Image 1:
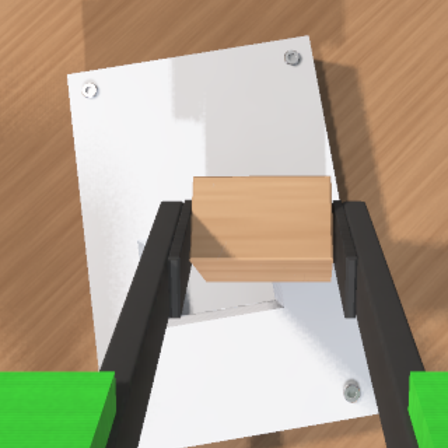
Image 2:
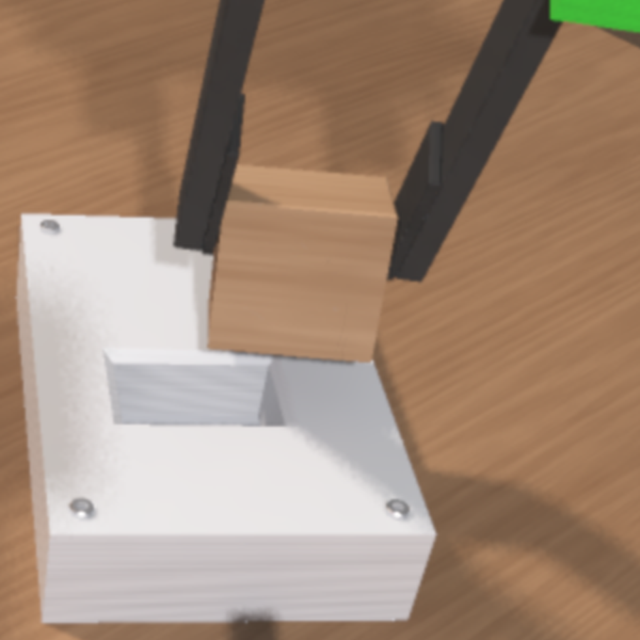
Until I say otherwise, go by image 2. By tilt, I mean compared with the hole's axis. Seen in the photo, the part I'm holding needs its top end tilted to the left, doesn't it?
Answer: No
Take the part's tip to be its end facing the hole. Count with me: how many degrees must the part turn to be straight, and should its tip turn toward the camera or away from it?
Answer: 8.5 degrees, away from the camera.
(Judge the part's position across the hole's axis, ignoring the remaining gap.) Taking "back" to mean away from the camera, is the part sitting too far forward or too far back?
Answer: too far back
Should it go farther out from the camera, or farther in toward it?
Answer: Farther in toward the camera, 8.0 mm.
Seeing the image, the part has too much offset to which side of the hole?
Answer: The right
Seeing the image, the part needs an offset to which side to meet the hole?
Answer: The left
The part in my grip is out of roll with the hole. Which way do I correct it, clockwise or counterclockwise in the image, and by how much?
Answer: Counterclockwise, by 9.5°.
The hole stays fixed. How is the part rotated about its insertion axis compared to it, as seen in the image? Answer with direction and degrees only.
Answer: clockwise 9.5 degrees
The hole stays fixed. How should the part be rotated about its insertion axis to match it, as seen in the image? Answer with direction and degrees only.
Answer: counterclockwise 9.5 degrees
